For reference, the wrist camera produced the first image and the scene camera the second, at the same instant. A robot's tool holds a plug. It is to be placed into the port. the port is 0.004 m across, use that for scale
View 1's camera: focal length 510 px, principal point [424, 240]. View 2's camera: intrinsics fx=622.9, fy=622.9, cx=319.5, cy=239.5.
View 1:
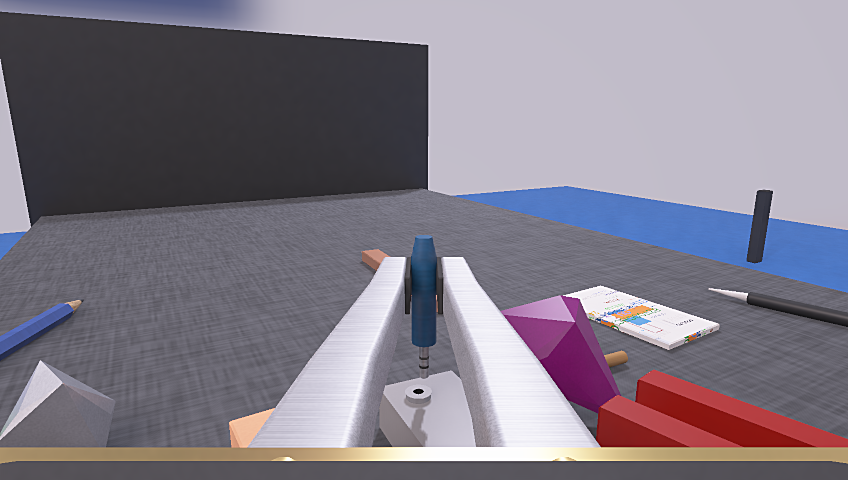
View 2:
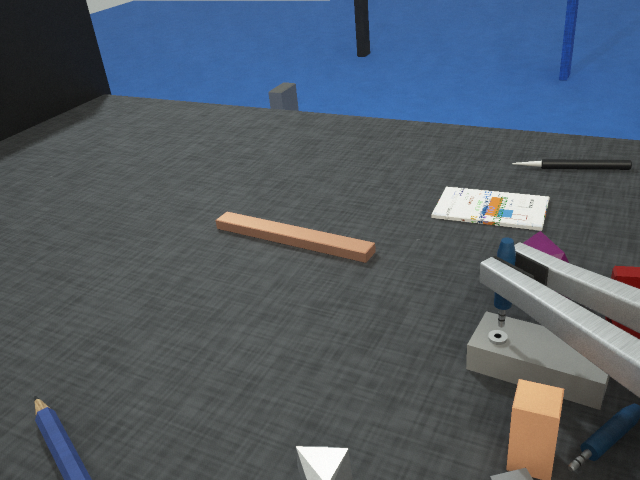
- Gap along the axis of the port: 5.8 mm
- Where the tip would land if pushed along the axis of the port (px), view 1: [424, 391]
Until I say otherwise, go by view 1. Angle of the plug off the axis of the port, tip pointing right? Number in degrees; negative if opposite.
0
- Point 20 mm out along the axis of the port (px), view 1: [418, 341]
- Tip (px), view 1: [424, 377]
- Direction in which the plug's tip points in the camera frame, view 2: [0.09, 0.85, 0.51]
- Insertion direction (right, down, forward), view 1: [0.00, 0.97, 0.23]
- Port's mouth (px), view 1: [418, 391]
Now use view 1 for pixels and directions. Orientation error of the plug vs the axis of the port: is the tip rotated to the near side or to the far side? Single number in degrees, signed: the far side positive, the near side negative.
0
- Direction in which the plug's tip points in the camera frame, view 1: [0.00, 0.97, 0.23]
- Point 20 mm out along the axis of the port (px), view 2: [500, 305]
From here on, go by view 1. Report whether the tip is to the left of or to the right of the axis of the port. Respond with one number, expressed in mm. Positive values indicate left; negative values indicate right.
-2.1
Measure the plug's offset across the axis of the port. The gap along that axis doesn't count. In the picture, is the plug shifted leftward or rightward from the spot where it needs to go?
It's shifted rightward.
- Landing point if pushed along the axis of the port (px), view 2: [500, 334]
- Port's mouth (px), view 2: [497, 335]
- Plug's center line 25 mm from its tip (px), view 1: [424, 313]
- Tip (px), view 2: [501, 325]
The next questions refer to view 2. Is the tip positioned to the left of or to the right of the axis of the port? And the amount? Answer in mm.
1.3 mm right
